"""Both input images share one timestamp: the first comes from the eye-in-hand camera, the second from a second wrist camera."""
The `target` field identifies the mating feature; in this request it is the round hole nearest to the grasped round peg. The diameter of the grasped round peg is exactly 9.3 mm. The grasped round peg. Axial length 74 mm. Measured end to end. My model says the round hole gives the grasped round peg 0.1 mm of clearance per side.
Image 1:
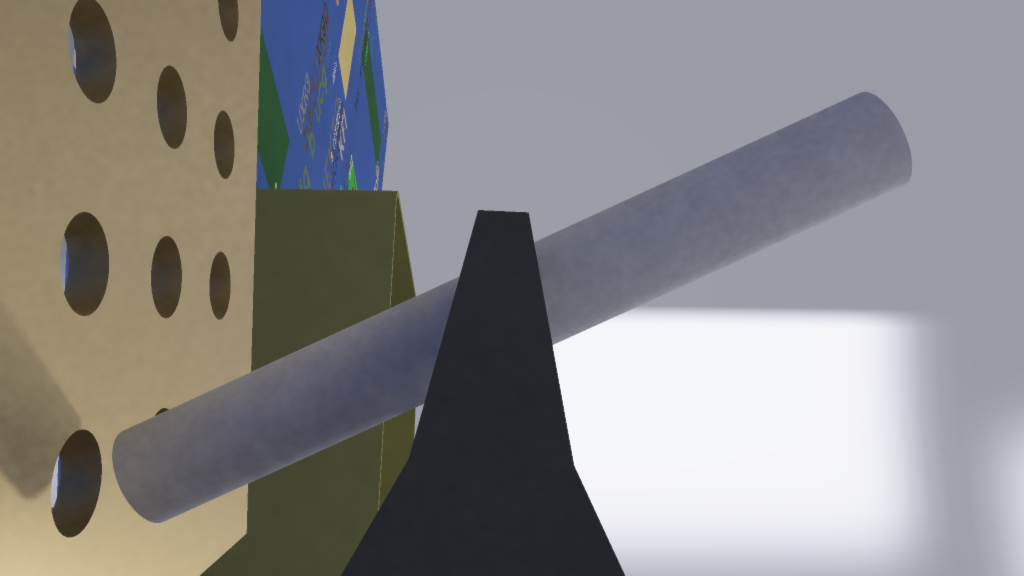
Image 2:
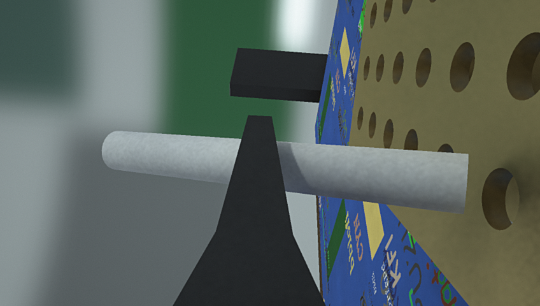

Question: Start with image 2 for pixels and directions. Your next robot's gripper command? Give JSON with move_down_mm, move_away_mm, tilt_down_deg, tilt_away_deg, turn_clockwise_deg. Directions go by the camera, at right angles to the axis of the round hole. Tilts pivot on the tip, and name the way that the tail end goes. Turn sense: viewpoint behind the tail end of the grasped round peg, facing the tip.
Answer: {"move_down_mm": 1.9, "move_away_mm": 0.1, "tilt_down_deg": 2, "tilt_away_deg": -26, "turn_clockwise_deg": 0}
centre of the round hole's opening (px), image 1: (77, 482)
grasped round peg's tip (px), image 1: (145, 475)
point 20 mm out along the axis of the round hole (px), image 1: (300, 483)
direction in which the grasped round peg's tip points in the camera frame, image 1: [-0.91, 0.42, 0.03]
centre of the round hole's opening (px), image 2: (499, 198)
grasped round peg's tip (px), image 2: (465, 184)
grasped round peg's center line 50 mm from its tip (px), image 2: (200, 158)
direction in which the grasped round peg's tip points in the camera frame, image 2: [0.89, 0.07, -0.45]
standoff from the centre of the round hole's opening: 5 mm
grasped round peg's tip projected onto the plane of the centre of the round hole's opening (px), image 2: (500, 186)
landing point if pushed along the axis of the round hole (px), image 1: (87, 475)
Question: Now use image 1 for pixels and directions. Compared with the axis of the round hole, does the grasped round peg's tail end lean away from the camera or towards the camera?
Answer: towards
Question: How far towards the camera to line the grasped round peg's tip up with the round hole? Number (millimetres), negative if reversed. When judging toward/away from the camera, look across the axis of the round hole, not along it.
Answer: 2
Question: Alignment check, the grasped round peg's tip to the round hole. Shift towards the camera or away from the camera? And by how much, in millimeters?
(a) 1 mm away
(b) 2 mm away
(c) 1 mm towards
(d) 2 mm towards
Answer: d
